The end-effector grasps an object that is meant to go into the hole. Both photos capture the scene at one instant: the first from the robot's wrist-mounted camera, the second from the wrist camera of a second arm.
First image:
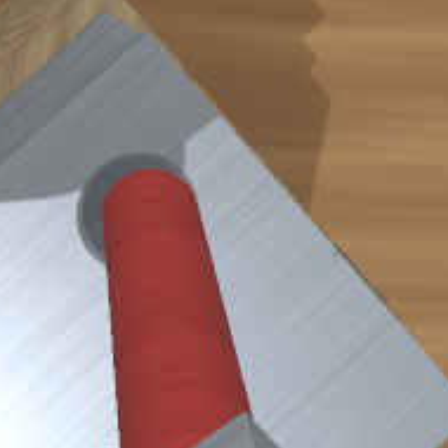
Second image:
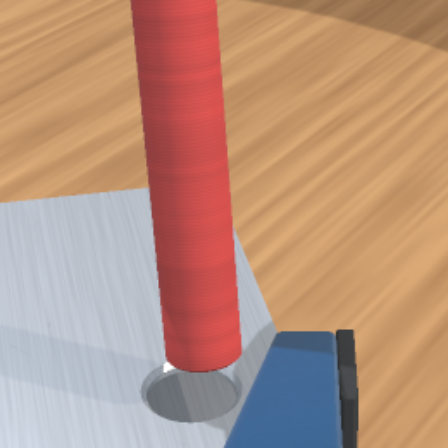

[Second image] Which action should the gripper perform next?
Tilt the object's rear end 4 degrees to the right and 12 degrees toward the viewer, pivoting on its tip. Move the object 2.0 mm to the left and 1.1 mm away from the viewer. Then guide it straight in.
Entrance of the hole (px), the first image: [137, 213]
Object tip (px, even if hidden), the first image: [150, 210]
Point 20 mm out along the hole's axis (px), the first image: [176, 261]
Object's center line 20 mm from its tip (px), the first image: [163, 291]
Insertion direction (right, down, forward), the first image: [-0.14, -0.15, 0.98]
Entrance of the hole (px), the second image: [191, 389]
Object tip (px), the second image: [204, 357]
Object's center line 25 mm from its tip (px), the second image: [191, 203]
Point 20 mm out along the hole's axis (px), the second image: [189, 285]
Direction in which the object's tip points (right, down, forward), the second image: [0.04, 0.92, 0.39]
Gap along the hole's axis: 7.2 mm
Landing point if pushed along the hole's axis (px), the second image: [204, 393]
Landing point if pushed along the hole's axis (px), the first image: [137, 195]
